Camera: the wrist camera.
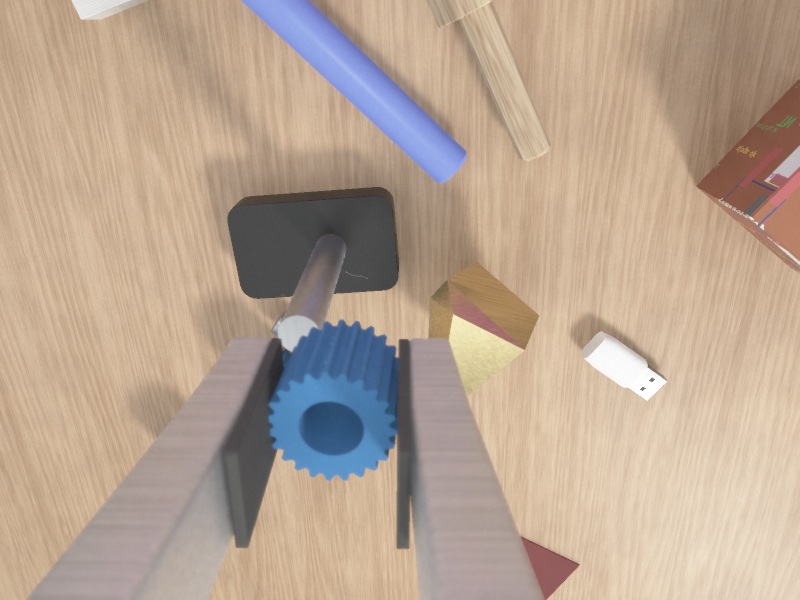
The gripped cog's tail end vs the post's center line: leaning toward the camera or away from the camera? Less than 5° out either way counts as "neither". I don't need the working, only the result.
neither

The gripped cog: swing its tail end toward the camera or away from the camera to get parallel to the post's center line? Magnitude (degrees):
Toward, 2°

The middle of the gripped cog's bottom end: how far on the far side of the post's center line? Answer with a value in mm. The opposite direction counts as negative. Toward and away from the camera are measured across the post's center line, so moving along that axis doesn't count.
-7

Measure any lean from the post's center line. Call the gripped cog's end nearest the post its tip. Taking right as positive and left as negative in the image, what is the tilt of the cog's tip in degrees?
2°
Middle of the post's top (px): (298, 334)
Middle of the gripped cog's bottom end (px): (346, 370)
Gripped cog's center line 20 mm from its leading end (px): (332, 422)
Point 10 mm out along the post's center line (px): (292, 352)
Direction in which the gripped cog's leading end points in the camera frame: [0.06, -0.43, 0.90]
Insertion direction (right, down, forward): [0.02, -0.41, 0.91]
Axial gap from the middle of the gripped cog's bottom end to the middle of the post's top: 24 mm
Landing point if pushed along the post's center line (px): (355, 324)
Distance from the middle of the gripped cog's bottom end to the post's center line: 15 mm
